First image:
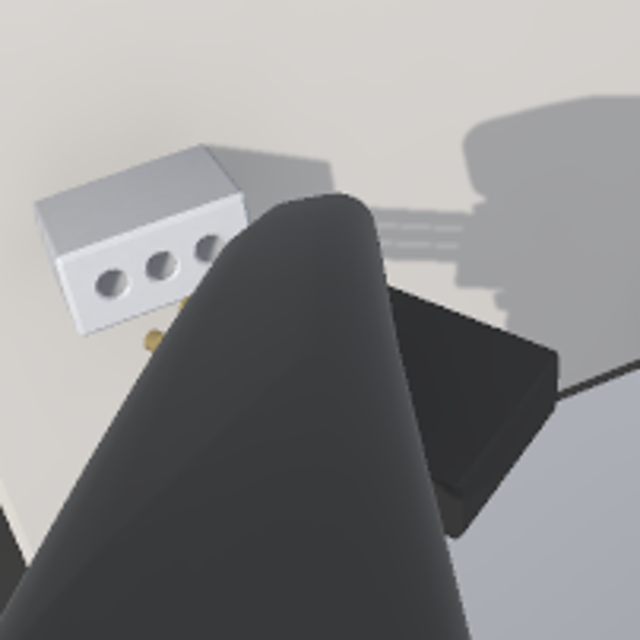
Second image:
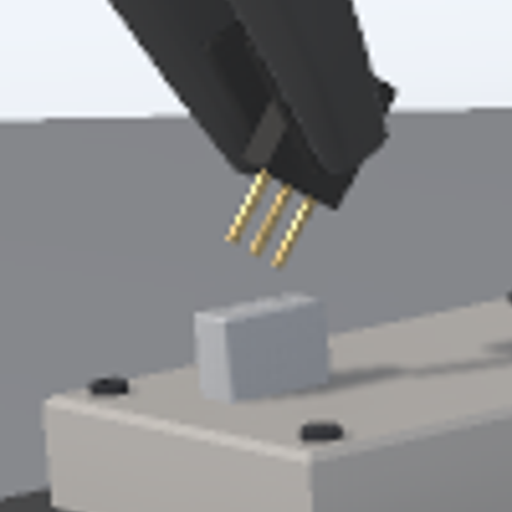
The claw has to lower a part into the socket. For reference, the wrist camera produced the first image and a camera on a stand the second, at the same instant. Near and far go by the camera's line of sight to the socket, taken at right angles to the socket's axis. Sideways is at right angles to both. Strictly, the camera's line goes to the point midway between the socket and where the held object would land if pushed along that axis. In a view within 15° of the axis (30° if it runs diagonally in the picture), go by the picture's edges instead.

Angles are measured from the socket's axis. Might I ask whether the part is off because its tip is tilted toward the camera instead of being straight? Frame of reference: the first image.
Yes

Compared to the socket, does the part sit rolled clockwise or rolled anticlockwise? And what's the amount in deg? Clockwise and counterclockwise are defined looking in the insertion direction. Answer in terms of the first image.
Anticlockwise, 1 degree

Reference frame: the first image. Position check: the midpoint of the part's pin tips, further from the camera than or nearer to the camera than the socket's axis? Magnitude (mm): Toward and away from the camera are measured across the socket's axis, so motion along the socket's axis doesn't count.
Nearer, 0.1 mm
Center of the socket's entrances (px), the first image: (162, 267)
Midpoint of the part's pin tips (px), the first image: (185, 305)
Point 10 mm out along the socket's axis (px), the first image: (206, 340)
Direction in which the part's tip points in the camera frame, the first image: [-0.83, -0.36, 0.42]
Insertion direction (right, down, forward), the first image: [-0.38, -0.53, 0.76]
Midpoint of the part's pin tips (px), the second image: (254, 254)
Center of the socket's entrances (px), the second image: (259, 305)
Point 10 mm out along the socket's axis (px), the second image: (251, 215)
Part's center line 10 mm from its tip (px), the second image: (296, 172)
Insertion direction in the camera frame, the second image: [0.09, 0.97, 0.23]
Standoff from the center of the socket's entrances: 5.7 mm
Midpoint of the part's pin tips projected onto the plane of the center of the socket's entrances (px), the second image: (258, 305)
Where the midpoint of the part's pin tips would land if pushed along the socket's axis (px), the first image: (162, 266)
